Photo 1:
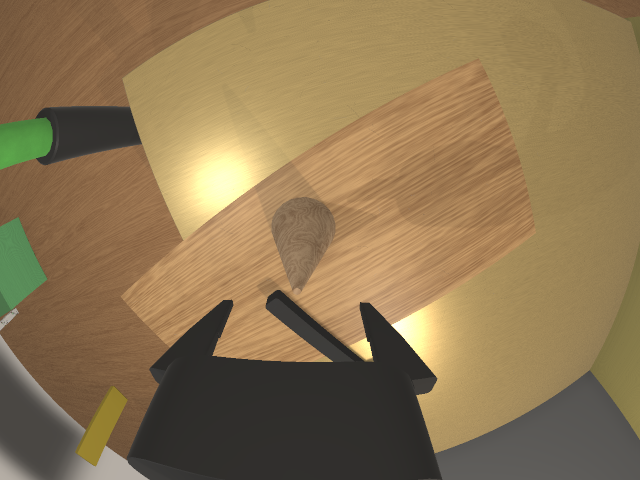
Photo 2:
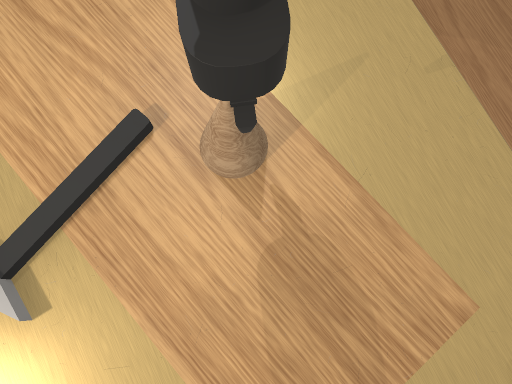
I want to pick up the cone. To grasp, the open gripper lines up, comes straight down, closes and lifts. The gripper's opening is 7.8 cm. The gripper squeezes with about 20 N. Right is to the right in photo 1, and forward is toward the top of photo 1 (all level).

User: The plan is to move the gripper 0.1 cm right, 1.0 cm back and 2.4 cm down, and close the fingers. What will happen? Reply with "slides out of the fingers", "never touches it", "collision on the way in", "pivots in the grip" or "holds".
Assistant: never touches it

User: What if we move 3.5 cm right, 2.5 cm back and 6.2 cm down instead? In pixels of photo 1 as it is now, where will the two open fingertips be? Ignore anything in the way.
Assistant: (296, 283) and (385, 283)

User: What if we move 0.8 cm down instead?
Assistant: (236, 295) and (357, 297)
